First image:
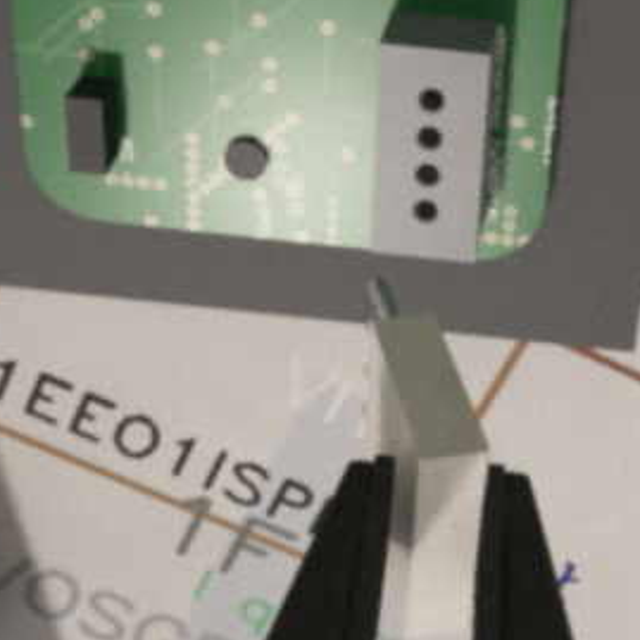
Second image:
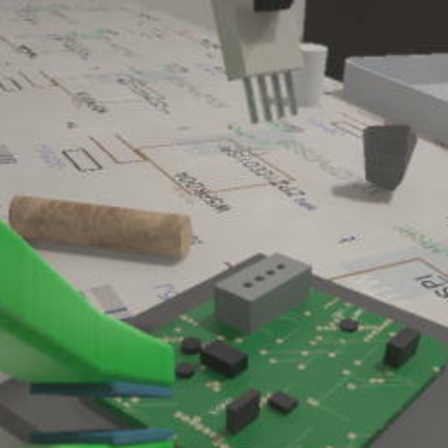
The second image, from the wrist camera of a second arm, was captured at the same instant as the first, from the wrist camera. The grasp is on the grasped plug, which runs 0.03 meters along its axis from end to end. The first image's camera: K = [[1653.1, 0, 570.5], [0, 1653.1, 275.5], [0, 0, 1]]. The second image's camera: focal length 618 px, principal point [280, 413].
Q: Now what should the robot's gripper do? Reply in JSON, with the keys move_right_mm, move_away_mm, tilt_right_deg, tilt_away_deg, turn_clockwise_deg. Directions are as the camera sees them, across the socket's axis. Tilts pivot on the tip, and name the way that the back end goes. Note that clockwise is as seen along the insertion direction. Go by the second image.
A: {"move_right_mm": -0.9, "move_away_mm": -0.7, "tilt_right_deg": 15, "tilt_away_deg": -15, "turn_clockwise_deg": -1}
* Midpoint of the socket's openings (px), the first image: [428, 157]
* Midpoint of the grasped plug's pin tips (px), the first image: [374, 347]
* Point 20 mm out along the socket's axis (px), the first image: [406, 235]
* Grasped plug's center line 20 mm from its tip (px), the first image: [419, 473]
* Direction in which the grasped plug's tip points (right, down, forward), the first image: [-0.30, -0.55, 0.78]
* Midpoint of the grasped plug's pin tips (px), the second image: [275, 119]
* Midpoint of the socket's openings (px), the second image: [264, 275]
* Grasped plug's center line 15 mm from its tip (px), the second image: [262, 50]
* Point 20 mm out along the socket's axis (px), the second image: [267, 206]
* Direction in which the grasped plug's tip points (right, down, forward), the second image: [0.20, 0.89, 0.41]
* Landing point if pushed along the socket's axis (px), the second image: [268, 274]
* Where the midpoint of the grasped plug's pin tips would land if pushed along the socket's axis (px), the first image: [425, 164]
